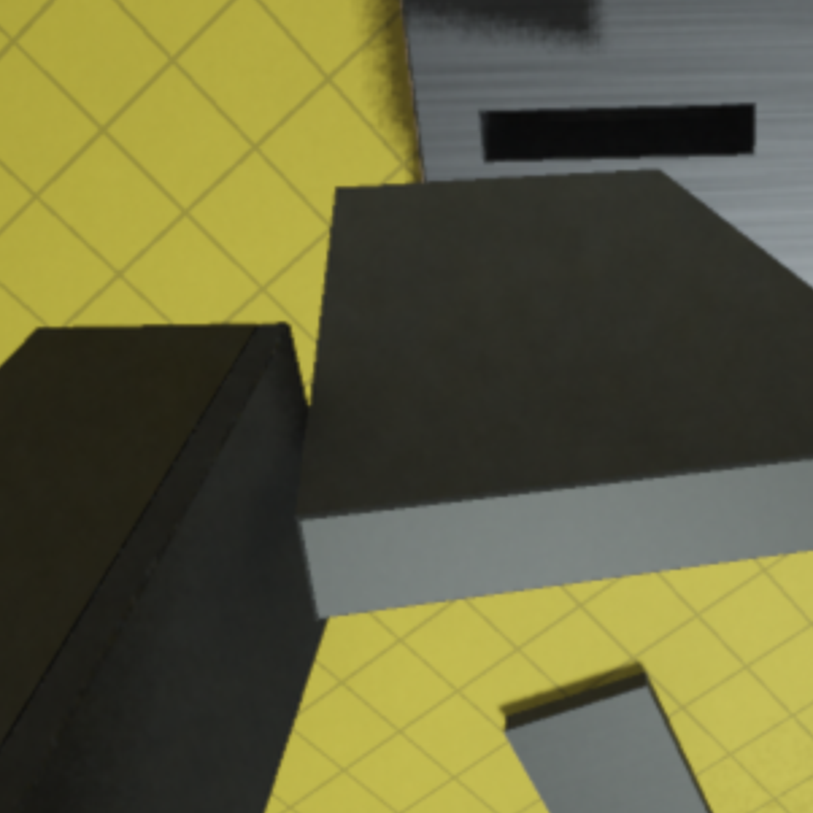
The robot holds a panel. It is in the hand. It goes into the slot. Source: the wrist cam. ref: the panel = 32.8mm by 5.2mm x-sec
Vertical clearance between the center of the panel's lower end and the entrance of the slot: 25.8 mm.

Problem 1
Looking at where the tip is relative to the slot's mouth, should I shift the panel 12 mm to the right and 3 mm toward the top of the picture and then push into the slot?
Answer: Not yet. Swing the panel's back end 12° to the left, pivoting on its tip. Then make that move, and guide it straight in.

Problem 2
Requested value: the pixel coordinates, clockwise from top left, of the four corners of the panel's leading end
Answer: [335, 186], [658, 168], [659, 218], [342, 239]

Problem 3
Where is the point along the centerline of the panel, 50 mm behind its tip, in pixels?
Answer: [591, 368]

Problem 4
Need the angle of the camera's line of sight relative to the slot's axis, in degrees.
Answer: 10°

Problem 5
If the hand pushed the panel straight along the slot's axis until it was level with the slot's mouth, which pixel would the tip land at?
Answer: [524, 154]
